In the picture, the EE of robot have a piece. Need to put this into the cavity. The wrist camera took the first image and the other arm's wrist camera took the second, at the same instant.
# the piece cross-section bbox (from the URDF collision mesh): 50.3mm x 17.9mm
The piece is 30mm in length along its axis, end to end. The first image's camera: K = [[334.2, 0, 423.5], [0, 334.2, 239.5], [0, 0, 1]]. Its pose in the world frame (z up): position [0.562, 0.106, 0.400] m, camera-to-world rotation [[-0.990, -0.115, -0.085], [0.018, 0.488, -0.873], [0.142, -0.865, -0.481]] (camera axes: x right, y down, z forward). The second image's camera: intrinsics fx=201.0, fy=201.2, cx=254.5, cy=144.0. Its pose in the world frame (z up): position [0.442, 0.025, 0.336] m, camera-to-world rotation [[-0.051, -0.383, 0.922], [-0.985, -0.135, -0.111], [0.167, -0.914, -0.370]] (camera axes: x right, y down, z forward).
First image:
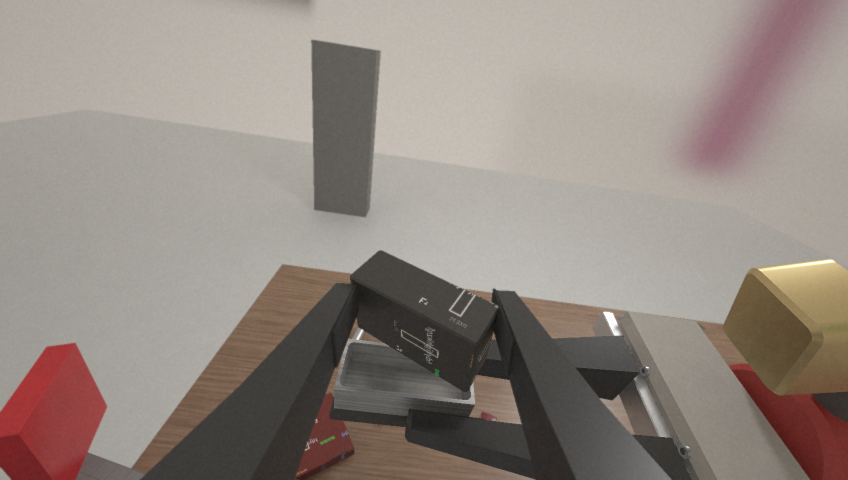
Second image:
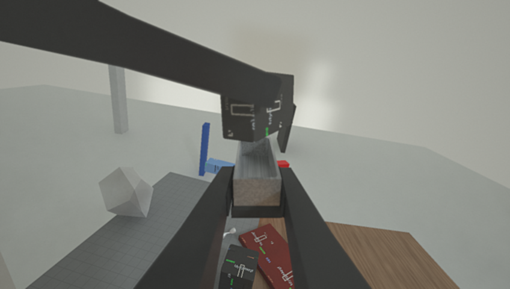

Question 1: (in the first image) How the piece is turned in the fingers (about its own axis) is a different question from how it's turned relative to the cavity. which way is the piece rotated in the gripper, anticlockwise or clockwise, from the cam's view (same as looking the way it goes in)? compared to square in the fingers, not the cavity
clockwise

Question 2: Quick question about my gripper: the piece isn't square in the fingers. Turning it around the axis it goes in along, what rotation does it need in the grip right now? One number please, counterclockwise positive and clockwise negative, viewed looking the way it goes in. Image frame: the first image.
31°

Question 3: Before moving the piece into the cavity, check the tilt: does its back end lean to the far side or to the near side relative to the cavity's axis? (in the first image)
Near side

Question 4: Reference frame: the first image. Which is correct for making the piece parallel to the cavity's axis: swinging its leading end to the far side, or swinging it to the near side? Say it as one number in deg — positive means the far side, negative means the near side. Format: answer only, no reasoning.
-3

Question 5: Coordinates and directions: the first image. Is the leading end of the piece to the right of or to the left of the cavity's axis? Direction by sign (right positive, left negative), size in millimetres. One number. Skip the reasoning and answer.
2.1

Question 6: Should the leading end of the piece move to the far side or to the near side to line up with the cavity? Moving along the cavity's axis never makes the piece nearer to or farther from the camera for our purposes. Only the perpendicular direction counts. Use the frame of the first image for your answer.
Near side

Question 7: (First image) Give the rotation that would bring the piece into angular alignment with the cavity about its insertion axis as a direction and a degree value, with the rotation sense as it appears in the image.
anticlockwise 31 deg

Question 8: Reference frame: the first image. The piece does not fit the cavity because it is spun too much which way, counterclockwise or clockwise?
clockwise

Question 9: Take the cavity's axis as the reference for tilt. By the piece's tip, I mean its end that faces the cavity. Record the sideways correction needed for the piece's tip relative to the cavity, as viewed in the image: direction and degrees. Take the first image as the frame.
Left, 7°

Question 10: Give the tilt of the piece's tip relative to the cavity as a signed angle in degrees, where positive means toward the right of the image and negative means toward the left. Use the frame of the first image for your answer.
+7°
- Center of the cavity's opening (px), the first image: (407, 369)
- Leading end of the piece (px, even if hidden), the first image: (420, 341)
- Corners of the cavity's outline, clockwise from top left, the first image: (349, 341), (467, 356), (471, 400), (338, 385)
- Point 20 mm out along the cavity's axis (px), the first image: (414, 341)
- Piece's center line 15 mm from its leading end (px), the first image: (420, 317)
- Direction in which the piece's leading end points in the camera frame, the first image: [-0.03, 0.77, 0.64]
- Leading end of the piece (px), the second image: (262, 130)
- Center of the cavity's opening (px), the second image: (255, 153)
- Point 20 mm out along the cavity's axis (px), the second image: (256, 121)
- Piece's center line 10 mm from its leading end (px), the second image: (262, 112)
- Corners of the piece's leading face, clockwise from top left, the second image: (223, 138), (268, 122), (291, 124), (254, 142)
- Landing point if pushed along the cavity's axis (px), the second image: (262, 155)
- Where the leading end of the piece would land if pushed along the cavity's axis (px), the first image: (414, 362)

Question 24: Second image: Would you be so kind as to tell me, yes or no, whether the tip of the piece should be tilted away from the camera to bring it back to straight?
Yes
